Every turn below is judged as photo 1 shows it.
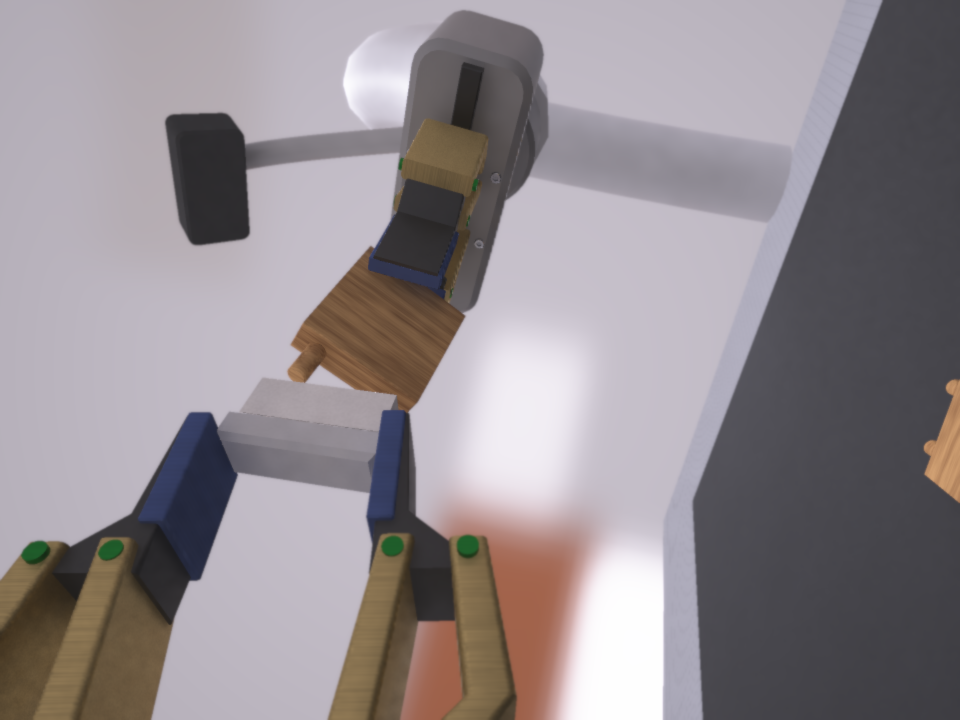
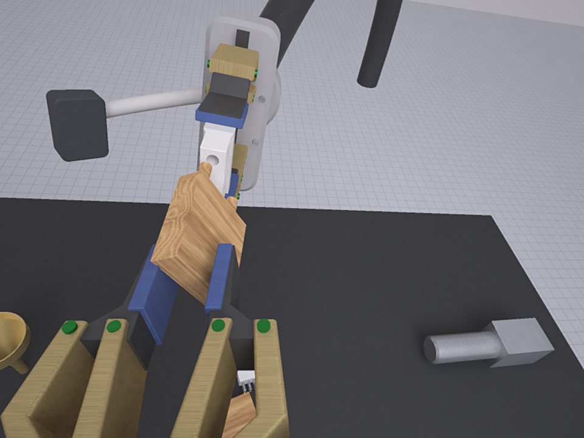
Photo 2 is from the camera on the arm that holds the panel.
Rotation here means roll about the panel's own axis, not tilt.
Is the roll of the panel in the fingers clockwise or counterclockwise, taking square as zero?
clockwise
